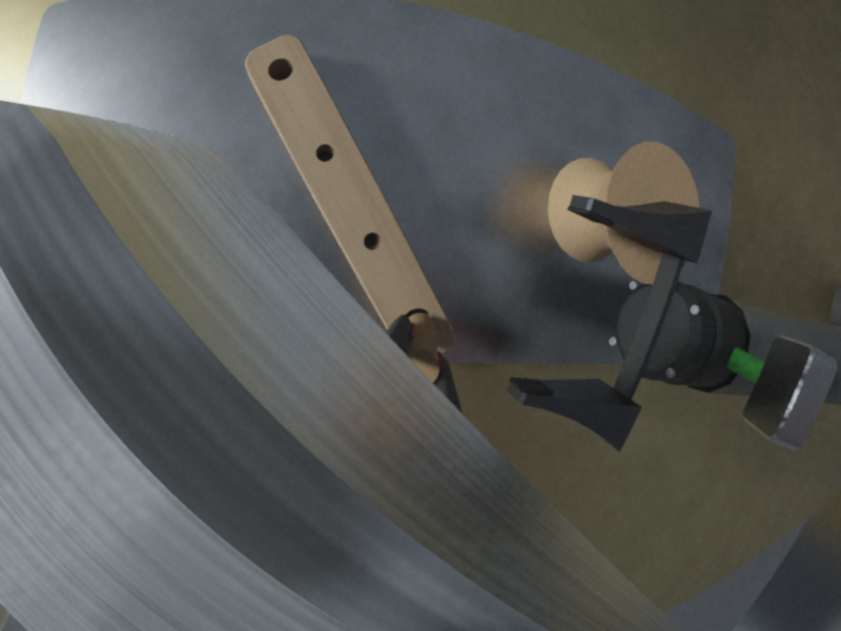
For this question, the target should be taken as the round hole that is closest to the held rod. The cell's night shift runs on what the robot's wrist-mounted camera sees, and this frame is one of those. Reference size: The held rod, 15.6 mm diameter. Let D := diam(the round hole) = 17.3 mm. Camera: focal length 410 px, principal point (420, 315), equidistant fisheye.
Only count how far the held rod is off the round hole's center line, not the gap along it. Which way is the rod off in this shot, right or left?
It's off to the right.

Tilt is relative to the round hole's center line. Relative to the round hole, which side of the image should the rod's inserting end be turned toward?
Left

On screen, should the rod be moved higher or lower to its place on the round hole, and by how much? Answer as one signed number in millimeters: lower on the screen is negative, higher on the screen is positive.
+1 mm

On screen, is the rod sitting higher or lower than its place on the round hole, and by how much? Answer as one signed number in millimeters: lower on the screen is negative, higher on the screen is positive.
-1 mm

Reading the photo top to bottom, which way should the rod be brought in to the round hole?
Toward the top
